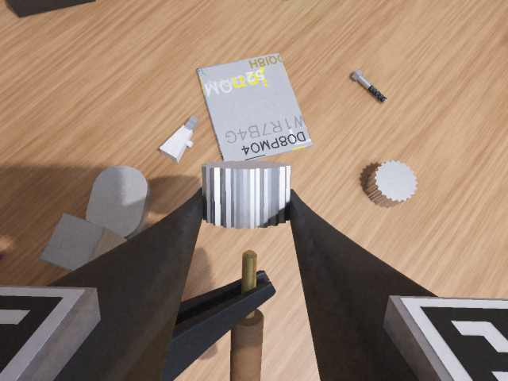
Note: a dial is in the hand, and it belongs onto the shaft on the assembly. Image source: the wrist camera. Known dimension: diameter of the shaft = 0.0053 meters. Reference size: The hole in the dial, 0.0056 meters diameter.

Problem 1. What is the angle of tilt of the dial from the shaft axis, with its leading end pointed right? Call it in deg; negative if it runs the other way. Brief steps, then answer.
Leading end at [246, 216]
10 mm back along its center line: [246, 187]
If it were straight, that would be at [247, 188]
The difference has a component of 1.1 px left
At about 3.08 px/mm, that's 1.1 / 3.08 = 0.4 mm
Its rear end leans asin(0.4 / 10) = 2° that way, so its leading end points right
Final answer: 2
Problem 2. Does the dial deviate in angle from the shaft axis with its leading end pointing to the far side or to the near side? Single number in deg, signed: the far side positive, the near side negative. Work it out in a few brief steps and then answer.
Leading end at [246, 216]
10 mm back along its center line: [246, 187]
If it were straight, that would be at [247, 188]
The difference has a component of 1.6 px to the far side
At about 0.99 px/mm, that's 1.6 / 0.99 = 1.6 mm
Its rear end leans asin(1.6 / 10) = 9° that way, so its leading end points to the near side
Final answer: -9
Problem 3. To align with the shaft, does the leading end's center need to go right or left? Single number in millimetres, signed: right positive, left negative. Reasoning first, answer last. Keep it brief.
Leading end at [246, 216], shaft at [249, 252]
Gap along the axis ≈ 13.9 mm
Pushed straight on, it lands at [245, 253]
Its miss has a component of 4.5 px left
Scale that way ≈ 2.88 px/mm
Offset = 4.5 / 2.88 = 1.6 mm
Final answer: 1.6
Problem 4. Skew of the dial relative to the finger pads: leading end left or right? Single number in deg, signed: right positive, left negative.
2
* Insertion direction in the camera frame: [-0.04, 0.94, 0.33]
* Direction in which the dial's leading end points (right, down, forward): [0.00, 0.99, 0.17]
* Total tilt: 9°
